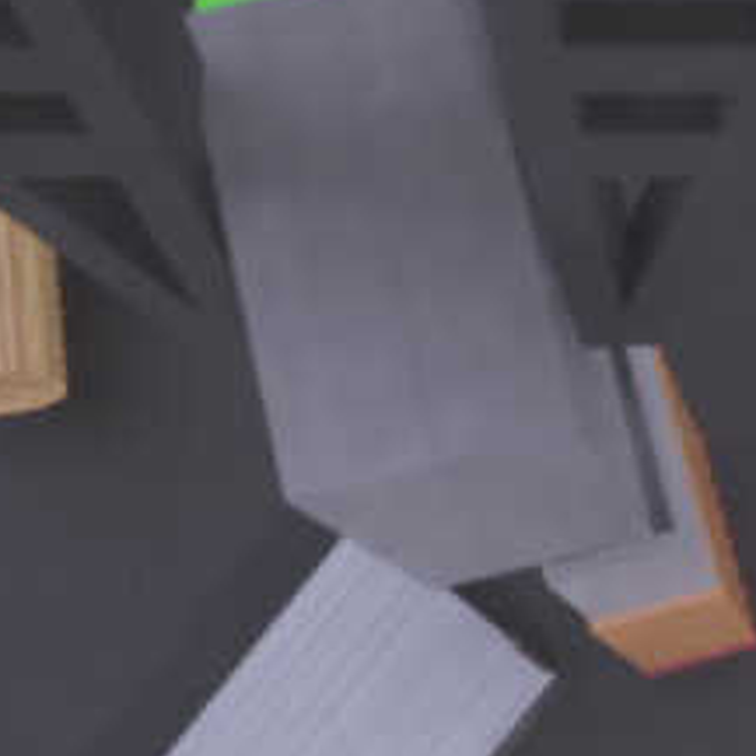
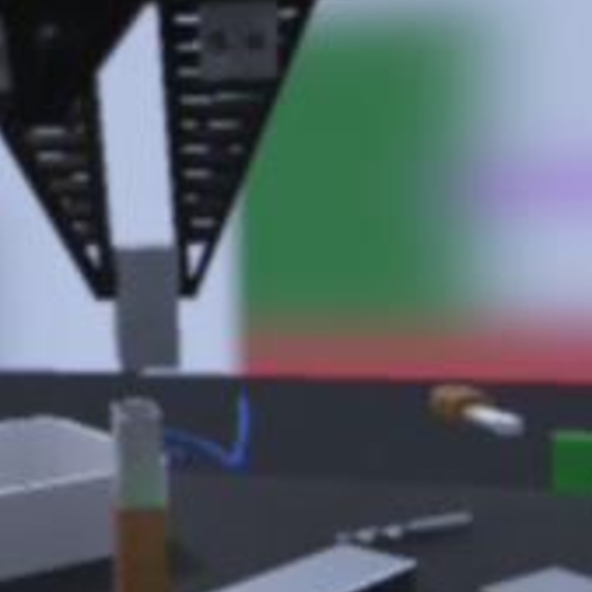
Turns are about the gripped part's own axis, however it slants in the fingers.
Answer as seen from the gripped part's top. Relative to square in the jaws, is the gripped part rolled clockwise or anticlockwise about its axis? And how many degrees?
anticlockwise, 13.7°

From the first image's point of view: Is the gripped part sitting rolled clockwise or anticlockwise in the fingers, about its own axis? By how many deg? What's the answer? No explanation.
anticlockwise, 13.7°

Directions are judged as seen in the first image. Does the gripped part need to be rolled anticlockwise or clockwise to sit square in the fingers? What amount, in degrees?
clockwise, 13.7°

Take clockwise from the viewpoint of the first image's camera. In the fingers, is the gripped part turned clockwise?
no
